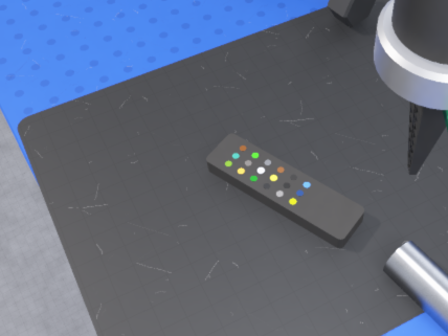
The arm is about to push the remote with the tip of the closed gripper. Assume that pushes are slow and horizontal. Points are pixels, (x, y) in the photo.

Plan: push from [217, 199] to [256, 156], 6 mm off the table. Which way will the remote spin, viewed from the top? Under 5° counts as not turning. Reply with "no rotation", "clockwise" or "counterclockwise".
clockwise
